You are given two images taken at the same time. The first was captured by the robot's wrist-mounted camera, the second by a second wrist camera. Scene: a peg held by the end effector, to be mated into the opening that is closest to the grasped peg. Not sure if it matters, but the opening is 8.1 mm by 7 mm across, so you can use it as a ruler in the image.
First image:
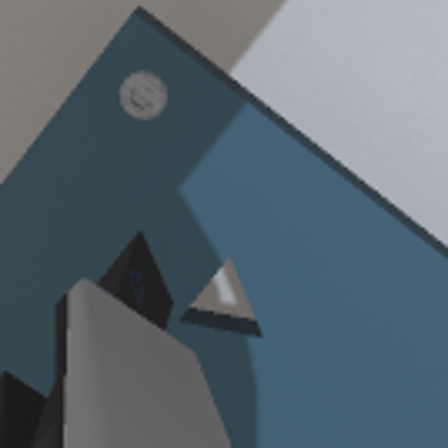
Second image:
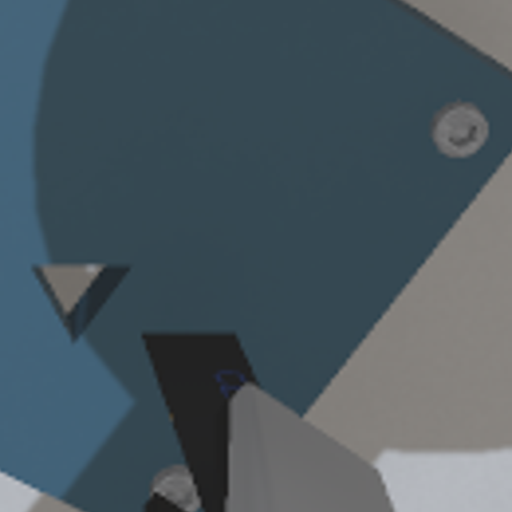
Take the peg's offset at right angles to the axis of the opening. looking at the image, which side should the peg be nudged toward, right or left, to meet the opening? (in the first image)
right
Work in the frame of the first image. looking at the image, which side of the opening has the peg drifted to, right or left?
left
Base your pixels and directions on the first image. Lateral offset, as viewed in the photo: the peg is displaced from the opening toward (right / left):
Left
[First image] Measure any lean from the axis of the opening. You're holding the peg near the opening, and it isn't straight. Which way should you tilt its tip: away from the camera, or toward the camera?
away
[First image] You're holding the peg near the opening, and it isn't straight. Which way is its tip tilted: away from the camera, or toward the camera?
toward
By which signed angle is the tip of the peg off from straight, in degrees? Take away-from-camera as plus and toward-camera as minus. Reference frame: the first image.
-6°
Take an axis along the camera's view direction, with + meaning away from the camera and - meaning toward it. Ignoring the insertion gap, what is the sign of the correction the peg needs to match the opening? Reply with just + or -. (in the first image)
+
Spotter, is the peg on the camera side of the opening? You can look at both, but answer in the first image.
Yes
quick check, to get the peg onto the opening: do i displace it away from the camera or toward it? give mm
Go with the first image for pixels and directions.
away from the camera, 1 mm
